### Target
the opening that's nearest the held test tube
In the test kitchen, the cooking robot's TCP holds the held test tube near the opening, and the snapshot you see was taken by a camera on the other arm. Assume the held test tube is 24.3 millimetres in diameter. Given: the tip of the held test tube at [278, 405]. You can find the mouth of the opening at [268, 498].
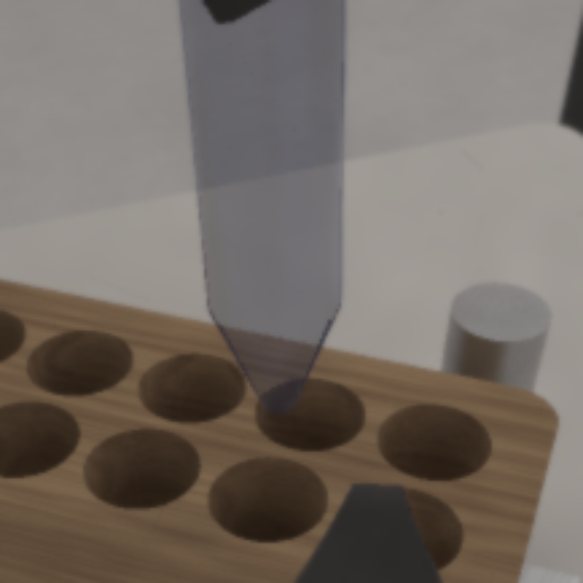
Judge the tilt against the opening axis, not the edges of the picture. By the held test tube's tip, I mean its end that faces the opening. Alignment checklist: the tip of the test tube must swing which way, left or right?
left
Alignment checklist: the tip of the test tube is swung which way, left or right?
right
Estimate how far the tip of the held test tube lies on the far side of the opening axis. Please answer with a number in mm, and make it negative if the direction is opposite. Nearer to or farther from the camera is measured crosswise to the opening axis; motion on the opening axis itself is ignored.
5.9
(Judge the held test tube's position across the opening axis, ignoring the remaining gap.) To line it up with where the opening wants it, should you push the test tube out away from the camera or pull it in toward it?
Pull in
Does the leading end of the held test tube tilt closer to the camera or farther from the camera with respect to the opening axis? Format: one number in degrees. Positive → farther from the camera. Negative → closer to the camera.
-6
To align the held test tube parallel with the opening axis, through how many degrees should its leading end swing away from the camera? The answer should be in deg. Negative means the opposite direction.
6
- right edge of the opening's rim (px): [328, 498]
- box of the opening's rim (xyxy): [207, 457, 328, 542]
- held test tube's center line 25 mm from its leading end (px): [273, 284]
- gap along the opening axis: 19.5 mm
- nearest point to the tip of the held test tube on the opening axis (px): [267, 425]
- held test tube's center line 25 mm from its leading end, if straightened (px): [278, 292]
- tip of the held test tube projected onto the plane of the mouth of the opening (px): [278, 478]
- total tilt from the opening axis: 6 degrees
